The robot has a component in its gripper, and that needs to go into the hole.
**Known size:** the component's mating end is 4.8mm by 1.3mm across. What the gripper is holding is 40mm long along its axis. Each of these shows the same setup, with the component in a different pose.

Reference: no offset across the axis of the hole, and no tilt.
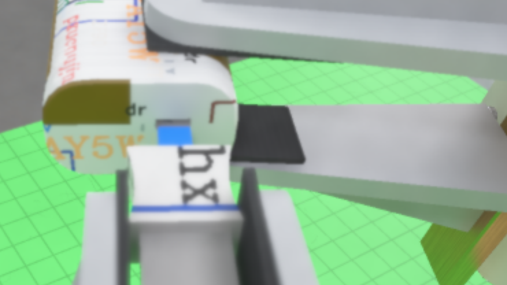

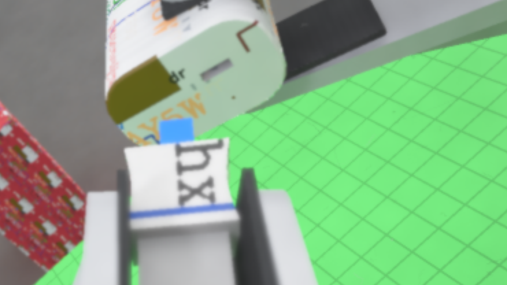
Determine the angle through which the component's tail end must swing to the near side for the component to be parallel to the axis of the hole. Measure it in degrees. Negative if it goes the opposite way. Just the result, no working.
3
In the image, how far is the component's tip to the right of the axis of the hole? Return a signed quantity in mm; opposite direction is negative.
-7
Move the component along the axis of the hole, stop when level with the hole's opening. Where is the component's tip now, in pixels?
(171, 73)

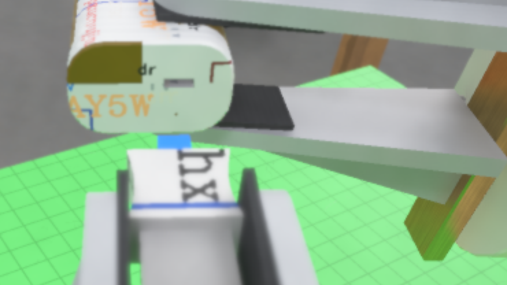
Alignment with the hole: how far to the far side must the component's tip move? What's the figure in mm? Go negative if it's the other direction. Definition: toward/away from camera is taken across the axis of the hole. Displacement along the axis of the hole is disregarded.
3
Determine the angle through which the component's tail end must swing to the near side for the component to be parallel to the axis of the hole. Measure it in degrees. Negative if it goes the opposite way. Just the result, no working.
0
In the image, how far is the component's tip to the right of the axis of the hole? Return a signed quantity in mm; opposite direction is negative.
-2
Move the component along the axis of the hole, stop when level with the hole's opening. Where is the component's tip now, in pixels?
(166, 71)

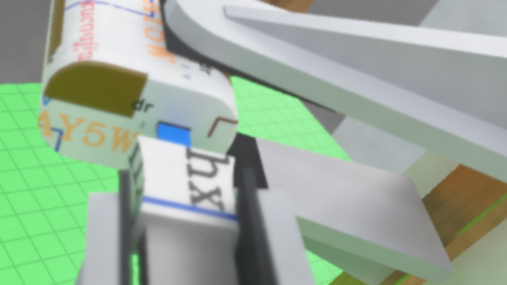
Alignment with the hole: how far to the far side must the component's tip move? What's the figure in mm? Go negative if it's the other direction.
0
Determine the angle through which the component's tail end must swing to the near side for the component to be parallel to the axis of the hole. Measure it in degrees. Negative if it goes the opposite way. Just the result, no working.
0
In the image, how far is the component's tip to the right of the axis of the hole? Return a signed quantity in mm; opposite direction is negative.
0
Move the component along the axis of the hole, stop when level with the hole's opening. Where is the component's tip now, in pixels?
(172, 129)

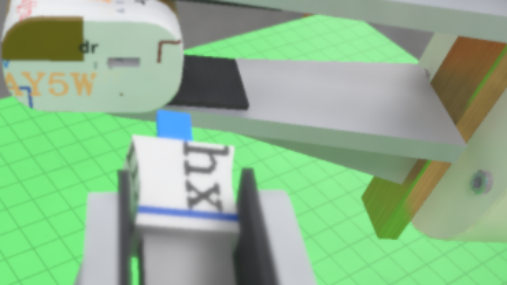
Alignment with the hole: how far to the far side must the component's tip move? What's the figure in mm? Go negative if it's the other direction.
1
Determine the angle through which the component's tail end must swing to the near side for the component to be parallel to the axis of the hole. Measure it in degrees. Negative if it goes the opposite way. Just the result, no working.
9
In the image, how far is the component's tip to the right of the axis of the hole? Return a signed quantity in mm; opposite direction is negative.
7
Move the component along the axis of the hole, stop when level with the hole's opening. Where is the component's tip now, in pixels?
(164, 52)

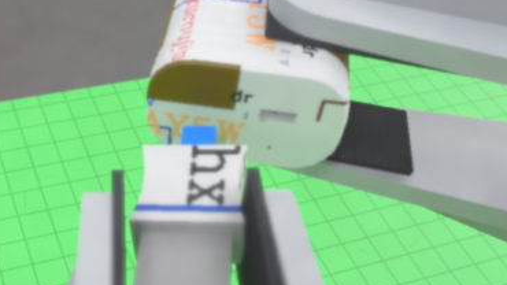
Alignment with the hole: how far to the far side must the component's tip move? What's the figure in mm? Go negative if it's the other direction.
-2
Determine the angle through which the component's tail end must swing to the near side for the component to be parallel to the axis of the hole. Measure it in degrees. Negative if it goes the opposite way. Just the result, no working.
-3
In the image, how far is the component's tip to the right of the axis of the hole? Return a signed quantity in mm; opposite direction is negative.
-11
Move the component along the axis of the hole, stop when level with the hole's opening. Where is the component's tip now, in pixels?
(201, 118)

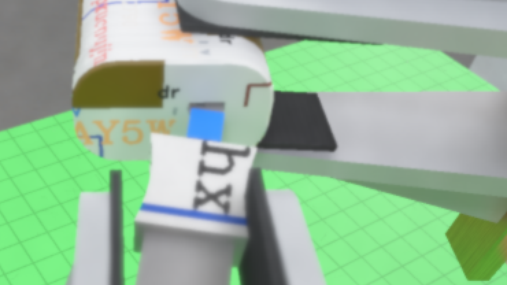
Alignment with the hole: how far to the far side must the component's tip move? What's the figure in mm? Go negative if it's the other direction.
0
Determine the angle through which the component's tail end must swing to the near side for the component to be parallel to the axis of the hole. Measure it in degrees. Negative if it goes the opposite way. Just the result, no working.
9
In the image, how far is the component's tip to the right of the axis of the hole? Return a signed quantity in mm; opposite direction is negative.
0
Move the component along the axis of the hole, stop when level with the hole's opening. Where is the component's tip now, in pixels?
(206, 107)

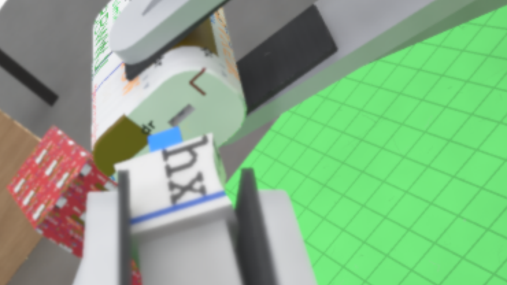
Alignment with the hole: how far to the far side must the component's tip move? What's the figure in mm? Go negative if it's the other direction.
8
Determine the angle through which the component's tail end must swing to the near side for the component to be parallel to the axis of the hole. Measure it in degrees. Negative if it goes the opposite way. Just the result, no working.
-1
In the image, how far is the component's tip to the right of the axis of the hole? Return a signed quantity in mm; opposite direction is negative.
-3
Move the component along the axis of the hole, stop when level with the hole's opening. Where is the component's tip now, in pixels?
(158, 77)
